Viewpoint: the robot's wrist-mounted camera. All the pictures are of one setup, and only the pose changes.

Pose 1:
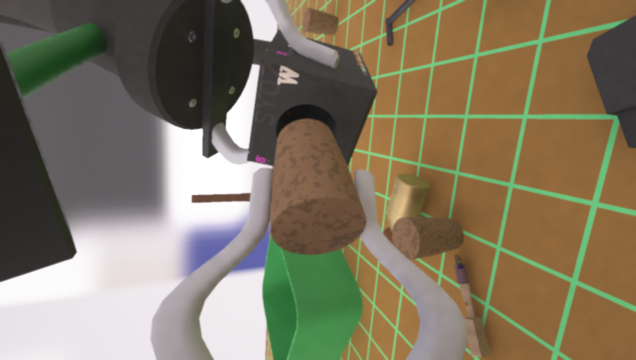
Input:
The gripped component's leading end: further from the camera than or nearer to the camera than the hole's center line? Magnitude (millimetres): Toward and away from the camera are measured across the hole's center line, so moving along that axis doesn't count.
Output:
nearer, 4 mm

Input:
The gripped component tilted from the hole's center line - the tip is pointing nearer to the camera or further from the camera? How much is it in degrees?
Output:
nearer, 7°

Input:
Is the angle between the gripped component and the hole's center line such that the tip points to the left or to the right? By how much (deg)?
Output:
left, 8°

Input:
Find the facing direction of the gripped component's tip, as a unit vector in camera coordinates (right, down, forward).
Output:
[-0.13, -0.71, 0.70]

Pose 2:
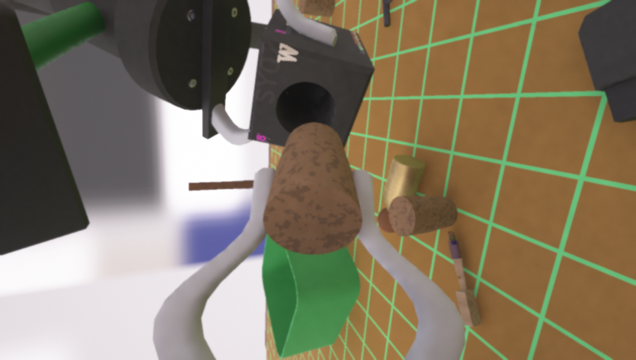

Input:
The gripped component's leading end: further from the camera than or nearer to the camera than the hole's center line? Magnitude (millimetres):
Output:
further, 4 mm

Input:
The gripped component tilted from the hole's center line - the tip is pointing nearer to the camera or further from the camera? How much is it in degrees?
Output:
further, 2°

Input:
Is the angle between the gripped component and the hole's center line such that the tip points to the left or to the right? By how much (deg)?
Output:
right, 1°

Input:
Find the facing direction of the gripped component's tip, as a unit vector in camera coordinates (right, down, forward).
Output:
[0.00, -0.61, 0.79]

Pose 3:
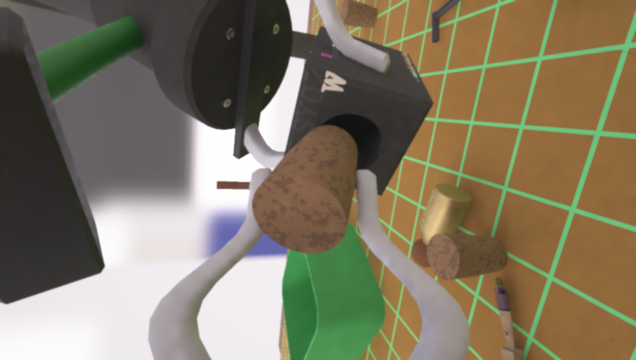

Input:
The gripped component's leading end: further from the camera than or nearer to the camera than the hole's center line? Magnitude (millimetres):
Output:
further, 2 mm

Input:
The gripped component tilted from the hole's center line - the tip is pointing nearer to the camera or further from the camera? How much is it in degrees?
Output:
further, 5°

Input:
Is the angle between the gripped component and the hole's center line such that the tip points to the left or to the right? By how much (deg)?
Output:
right, 9°

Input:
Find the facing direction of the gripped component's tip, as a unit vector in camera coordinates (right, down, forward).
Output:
[0.25, -0.54, 0.80]

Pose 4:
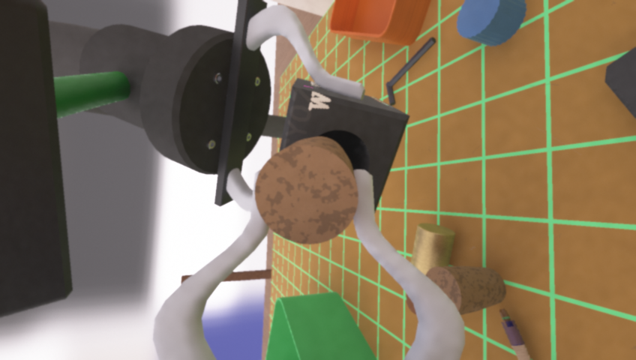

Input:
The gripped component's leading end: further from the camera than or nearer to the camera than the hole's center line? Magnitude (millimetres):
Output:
nearer, 2 mm

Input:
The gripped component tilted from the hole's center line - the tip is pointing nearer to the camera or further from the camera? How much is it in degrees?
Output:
further, 8°

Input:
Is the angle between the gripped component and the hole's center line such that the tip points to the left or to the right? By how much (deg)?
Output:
right, 6°

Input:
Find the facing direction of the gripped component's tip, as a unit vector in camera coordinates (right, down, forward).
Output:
[0.10, -0.27, 0.96]

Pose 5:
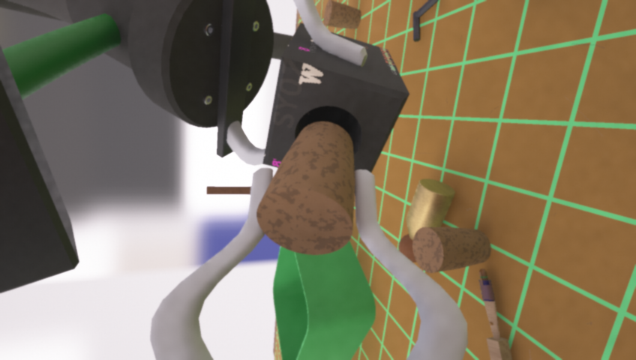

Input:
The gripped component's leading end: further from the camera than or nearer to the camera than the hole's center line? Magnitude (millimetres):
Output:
further, 2 mm

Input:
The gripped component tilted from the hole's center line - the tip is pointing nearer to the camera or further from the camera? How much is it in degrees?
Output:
nearer, 2°

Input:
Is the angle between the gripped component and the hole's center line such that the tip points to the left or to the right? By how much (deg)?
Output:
right, 6°

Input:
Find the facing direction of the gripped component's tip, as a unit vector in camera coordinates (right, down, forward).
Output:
[0.17, -0.64, 0.75]

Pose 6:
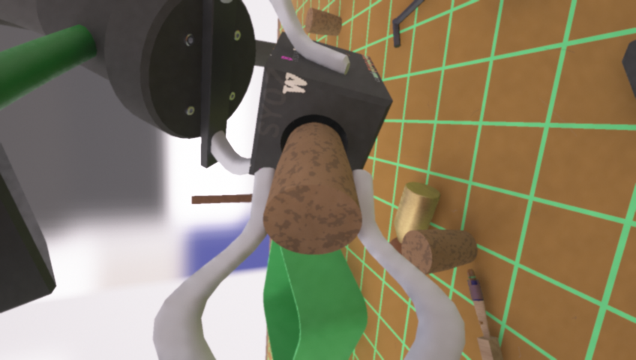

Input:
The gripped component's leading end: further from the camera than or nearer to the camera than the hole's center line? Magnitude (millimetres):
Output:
0 mm

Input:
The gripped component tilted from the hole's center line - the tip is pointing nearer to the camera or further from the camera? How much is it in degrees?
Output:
0°

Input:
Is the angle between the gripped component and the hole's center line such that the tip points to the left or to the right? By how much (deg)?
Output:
0°

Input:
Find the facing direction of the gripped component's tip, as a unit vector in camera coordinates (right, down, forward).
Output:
[0.00, -0.61, 0.79]

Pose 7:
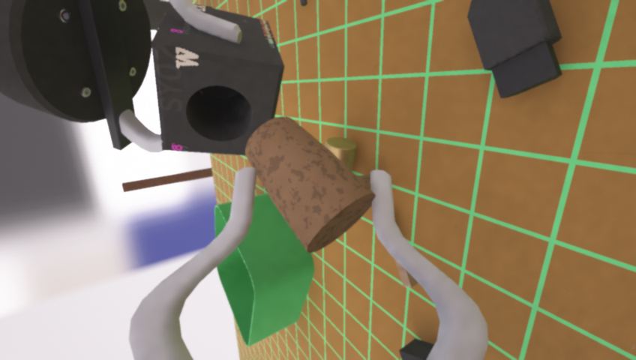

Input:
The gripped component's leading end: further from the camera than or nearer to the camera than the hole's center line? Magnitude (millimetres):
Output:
nearer, 4 mm

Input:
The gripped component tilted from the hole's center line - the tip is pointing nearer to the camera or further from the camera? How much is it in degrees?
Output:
nearer, 12°

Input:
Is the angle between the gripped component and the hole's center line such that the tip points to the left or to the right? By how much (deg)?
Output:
left, 26°

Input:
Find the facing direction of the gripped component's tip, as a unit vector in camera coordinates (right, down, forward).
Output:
[-0.61, -0.70, 0.37]

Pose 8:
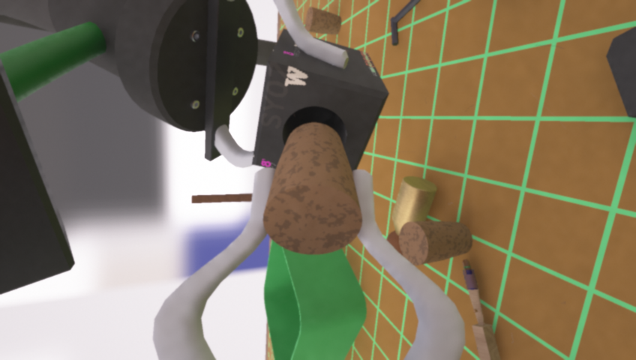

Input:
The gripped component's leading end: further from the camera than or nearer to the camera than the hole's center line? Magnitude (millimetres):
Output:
0 mm

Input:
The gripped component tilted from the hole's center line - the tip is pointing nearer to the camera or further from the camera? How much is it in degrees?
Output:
0°

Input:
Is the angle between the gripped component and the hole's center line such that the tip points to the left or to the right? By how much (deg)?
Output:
0°

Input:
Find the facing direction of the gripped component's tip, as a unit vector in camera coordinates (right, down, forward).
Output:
[0.00, -0.61, 0.79]
